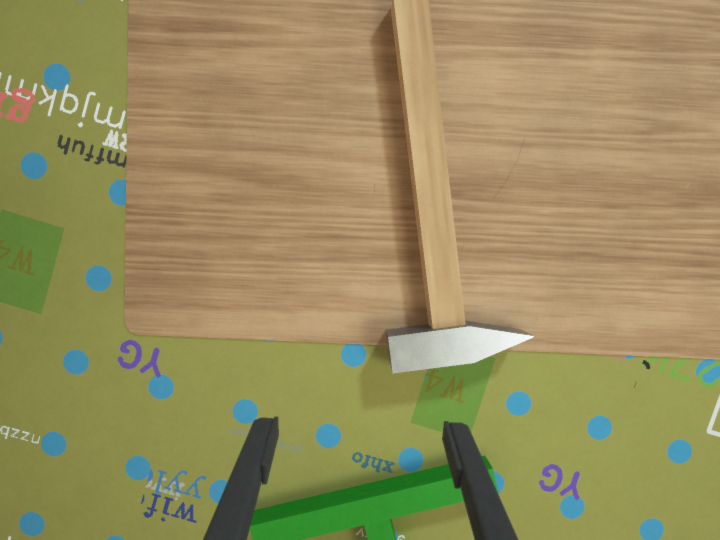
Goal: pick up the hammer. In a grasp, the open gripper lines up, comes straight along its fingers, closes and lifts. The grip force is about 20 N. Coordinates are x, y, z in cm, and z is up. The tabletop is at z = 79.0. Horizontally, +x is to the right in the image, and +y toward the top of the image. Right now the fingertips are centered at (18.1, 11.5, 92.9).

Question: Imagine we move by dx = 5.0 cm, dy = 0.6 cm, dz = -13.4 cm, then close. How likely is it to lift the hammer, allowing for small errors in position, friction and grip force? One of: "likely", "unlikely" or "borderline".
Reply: unlikely
